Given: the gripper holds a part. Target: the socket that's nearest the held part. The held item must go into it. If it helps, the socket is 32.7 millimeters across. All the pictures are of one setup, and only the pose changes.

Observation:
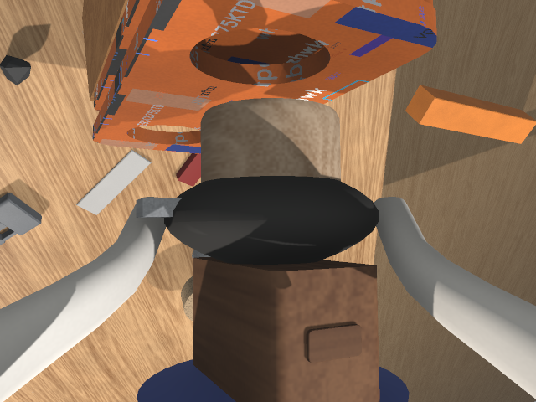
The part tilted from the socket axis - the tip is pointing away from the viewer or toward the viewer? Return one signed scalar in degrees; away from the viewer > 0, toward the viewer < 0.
-2

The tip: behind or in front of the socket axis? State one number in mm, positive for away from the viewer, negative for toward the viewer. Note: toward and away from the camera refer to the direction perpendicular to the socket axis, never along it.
-1.0

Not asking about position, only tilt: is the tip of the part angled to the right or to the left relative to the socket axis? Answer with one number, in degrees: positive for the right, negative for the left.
-1

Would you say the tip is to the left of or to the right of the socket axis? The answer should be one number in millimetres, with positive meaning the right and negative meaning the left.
+2.4
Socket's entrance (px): [260, 60]

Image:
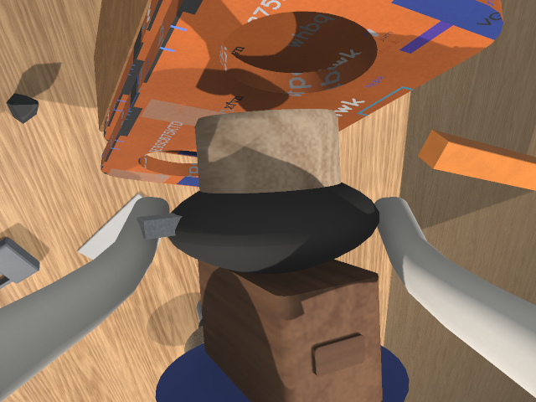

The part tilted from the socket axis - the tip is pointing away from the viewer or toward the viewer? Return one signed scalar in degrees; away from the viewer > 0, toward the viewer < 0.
-19

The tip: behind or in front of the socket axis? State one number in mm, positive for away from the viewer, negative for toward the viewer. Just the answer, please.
+7.7

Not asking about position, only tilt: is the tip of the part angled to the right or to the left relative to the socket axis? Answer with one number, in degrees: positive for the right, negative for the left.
-3

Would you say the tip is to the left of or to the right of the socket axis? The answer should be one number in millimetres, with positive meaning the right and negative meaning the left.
-6.9
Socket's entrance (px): [297, 59]

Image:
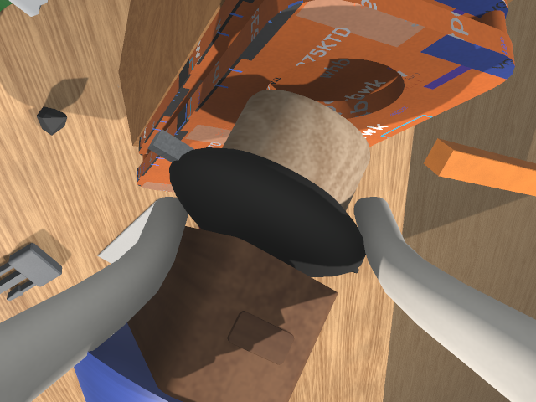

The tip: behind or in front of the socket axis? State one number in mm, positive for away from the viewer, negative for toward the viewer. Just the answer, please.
-0.8

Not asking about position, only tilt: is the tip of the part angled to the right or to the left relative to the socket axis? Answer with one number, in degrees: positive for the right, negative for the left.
+26

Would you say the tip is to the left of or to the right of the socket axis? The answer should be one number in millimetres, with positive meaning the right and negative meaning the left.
-5.9
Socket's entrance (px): [333, 93]

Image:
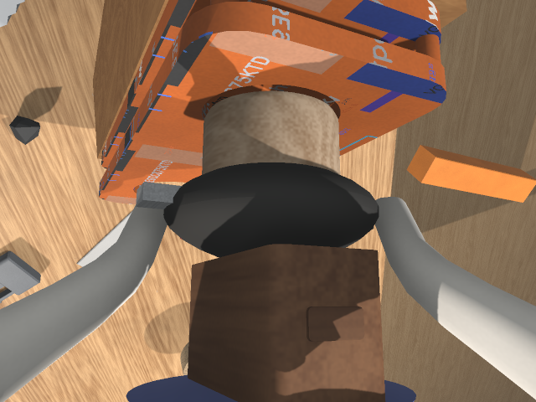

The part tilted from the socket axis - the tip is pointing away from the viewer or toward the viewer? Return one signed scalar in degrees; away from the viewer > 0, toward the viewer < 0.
0

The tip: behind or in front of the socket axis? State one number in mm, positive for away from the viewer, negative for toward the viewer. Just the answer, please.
0.0

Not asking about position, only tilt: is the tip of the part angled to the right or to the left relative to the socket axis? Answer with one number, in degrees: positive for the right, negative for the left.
0

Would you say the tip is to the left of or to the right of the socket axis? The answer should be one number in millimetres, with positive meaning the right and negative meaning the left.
0.0
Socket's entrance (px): [271, 116]

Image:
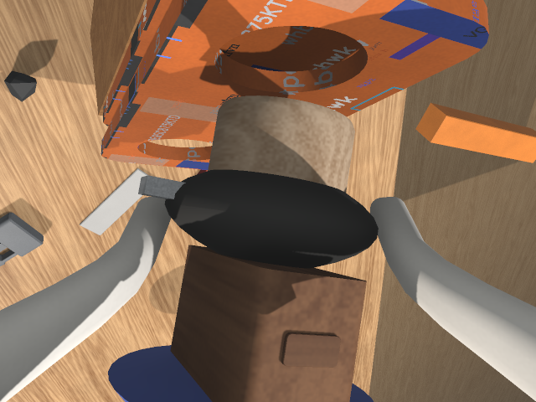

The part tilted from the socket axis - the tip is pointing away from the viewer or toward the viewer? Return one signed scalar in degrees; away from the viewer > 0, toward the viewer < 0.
-3

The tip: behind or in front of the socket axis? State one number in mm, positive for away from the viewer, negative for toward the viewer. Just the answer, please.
+8.0

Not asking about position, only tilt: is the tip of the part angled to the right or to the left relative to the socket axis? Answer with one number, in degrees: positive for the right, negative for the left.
+9

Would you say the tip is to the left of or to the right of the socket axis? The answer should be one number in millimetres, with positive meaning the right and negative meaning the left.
-0.8
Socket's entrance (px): [290, 64]

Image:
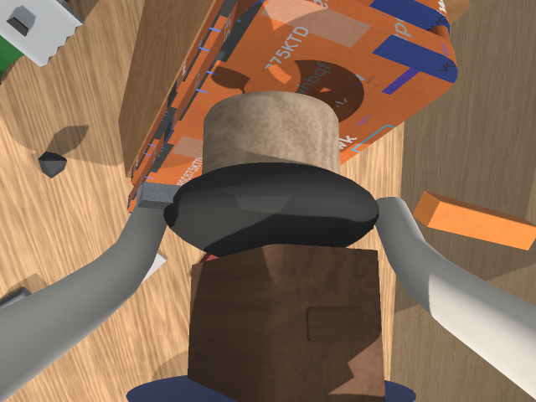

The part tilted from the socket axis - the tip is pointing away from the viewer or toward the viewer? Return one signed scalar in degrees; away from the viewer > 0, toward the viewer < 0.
-9

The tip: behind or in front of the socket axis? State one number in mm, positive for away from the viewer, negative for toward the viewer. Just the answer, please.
-10.9

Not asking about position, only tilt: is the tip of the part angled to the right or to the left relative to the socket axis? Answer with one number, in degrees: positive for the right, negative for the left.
0

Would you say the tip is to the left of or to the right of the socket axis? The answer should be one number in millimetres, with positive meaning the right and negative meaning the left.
-7.9
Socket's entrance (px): [302, 99]

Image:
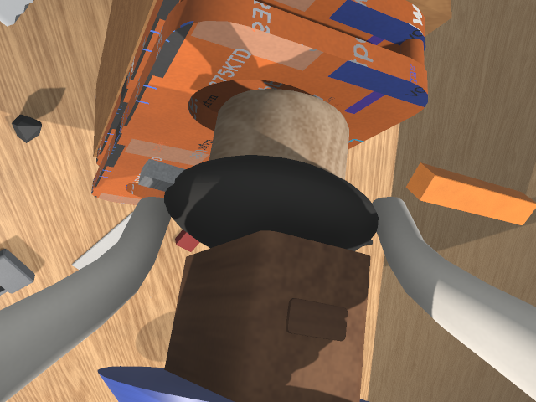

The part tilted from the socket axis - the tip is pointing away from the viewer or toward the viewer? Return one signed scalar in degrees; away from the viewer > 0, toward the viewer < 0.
+2

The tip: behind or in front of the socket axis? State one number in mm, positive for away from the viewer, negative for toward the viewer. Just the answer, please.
+0.4

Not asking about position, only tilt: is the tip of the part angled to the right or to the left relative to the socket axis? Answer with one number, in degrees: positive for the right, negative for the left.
+5

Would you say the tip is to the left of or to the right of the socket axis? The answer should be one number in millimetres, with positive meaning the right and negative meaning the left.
+6.6
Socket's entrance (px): [256, 114]

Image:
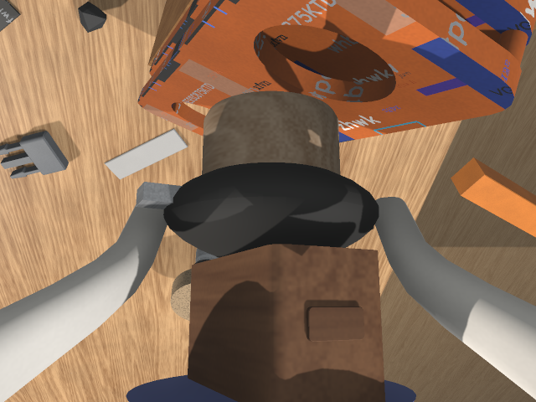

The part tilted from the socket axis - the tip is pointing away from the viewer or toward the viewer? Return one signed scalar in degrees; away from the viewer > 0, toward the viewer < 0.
+6

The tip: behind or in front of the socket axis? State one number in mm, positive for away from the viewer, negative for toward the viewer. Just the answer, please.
+8.7

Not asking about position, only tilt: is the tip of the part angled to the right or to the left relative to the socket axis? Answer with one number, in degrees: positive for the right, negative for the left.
-18

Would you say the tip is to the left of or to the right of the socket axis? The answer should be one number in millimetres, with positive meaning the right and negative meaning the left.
-7.4
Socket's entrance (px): [323, 68]
